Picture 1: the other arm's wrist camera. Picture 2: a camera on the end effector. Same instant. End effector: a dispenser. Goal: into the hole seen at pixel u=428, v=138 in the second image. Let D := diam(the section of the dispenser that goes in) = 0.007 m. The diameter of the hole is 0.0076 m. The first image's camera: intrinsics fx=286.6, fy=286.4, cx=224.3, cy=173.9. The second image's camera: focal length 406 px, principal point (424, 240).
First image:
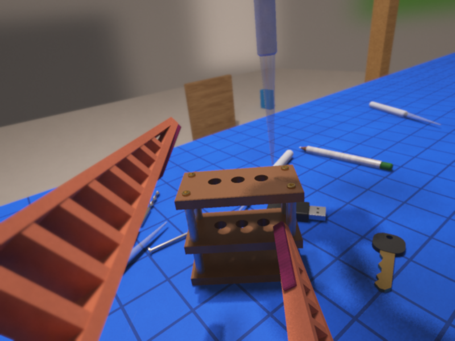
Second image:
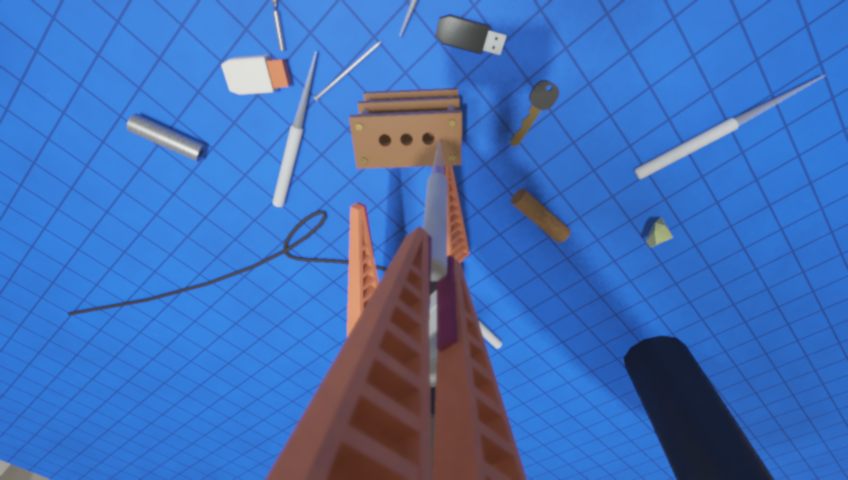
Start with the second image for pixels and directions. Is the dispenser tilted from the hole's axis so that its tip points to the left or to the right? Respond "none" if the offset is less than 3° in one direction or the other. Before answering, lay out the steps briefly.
Tip at (439, 142)
50 mm back along its center line: (437, 177)
If it were straight, that would be at (439, 179)
The difference has a component of 2.2 px to the left
At about 2.14 px/mm, that's 2.2 / 2.14 = 1.0 mm
Its back end leans asin(1.0 / 50) = 1° that way, so its tip points to the right
Answer: none
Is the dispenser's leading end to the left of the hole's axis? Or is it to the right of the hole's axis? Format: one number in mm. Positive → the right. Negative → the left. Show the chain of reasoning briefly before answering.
Tip at (439, 142), hole at (428, 138)
Gap along the axis ≈ 7.5 mm
Pushed straight in, it lands at (439, 137)
Its miss has a component of 11.0 px to the right
Scale that way ≈ 1.7 px/mm
Offset = 11.0 / 1.7 = 6.5 mm
Answer: 6.5
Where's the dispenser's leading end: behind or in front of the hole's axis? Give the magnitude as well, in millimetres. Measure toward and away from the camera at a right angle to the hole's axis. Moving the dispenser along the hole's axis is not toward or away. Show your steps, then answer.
The second image: tip at (439, 142), hole at (428, 138)
The first image: tip at (272, 164), hole at (261, 178)
Let g be the gap along the axis, d the offset away from the second image's camera, and s the offset to the right in the second image
s ≈ 6.5 mm
In the second image it looks 1.5 mm out along the axis: 0.33 g + 0.94 d - 0.04 s = 1.5
In the first image it looks 7.0 mm out along the axis: 0.88 g - 0.47 d = 7.0
Solving: g = 7.5 mm, d = -0.8 mm
Answer: 0.8 mm in front
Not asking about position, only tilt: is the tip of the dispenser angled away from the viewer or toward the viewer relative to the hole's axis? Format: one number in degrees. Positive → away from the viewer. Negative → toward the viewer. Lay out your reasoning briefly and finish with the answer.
If it were straight, the dispenser would be seen about 20° from end-on
It's seen about 19° from end-on
Its back end leans 20 - 19 = 1° toward the viewer, so its tip points away from the viewer
Answer: 1
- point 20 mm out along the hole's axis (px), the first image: (259, 143)
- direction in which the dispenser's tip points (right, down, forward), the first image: [0.12, 0.90, 0.43]
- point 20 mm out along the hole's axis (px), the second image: (427, 151)
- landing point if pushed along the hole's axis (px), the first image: (273, 176)
